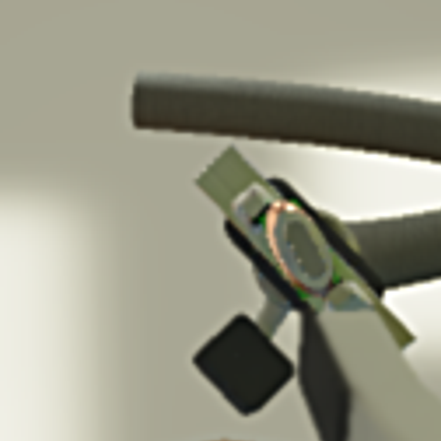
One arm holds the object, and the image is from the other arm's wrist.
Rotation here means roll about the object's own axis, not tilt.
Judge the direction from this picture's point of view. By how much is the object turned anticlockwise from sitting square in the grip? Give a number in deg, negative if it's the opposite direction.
-15
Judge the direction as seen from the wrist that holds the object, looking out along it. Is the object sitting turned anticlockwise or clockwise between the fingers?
anticlockwise
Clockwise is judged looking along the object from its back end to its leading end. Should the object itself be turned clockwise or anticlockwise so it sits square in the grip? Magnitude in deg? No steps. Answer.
15 degrees clockwise
